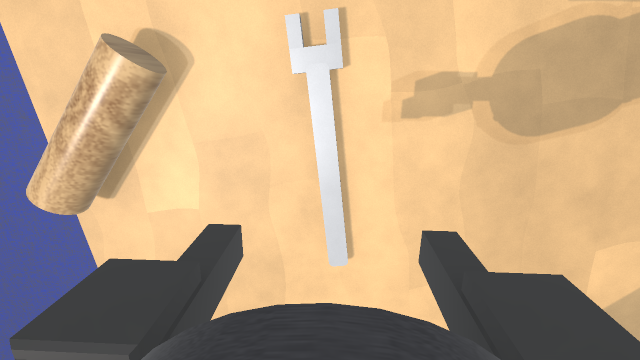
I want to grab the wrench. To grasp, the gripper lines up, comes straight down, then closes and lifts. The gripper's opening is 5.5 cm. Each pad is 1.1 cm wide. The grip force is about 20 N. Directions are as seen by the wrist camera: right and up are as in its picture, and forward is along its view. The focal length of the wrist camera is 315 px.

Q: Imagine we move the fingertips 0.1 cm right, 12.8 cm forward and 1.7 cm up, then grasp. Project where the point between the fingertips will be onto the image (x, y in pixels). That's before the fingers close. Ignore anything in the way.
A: (325, 182)

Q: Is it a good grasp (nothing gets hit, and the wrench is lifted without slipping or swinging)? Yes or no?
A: Yes
